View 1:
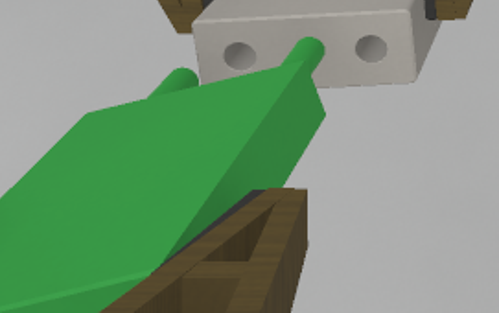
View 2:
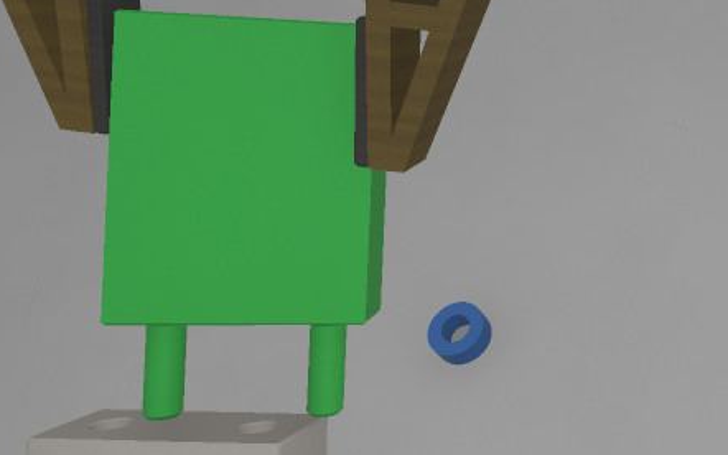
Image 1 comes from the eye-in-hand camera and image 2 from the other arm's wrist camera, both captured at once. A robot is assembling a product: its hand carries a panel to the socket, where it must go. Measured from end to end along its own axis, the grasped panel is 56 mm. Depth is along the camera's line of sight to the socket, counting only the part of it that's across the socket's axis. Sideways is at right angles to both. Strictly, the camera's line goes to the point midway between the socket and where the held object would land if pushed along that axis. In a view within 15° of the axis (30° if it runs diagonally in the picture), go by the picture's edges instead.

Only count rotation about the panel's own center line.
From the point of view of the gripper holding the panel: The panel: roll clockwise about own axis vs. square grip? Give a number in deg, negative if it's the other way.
-12
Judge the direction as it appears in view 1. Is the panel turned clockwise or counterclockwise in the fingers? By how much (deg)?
12 deg counterclockwise
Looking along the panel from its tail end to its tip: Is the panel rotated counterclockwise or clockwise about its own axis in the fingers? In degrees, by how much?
12 deg counterclockwise
